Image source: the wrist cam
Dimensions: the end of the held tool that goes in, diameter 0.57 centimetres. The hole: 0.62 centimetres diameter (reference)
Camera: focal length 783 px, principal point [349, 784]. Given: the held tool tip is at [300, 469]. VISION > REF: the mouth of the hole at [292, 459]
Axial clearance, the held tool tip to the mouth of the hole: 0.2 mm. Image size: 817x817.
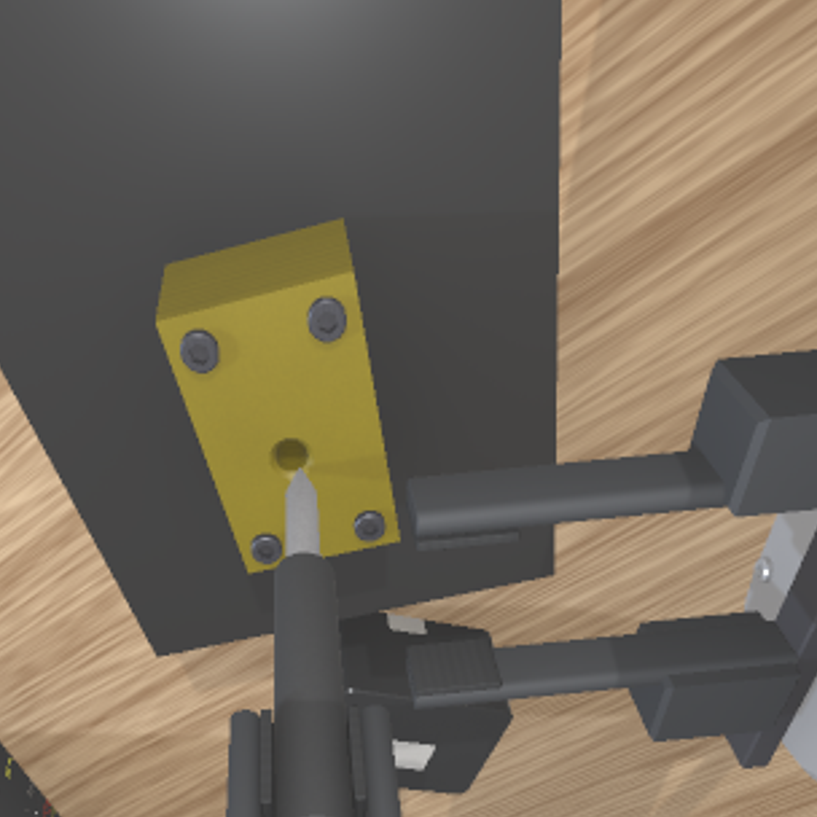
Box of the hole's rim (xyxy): [275, 443, 308, 474]
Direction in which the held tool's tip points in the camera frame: [-0.06, -0.80, 0.60]
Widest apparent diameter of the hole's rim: 34 px
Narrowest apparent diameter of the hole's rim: 31 px
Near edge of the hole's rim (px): [290, 442]

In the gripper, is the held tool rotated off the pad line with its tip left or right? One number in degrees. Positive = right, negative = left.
0

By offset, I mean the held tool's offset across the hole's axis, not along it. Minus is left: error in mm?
1.4 mm

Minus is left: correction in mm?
-1.4 mm
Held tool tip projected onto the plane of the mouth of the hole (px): [300, 469]
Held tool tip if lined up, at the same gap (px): [292, 459]

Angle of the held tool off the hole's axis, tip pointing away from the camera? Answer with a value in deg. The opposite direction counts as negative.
-1

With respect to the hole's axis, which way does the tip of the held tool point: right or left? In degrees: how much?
1 degree right

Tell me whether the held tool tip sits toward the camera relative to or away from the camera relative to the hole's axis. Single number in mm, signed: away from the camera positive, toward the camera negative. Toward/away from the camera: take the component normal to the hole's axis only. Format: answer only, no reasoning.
2.1
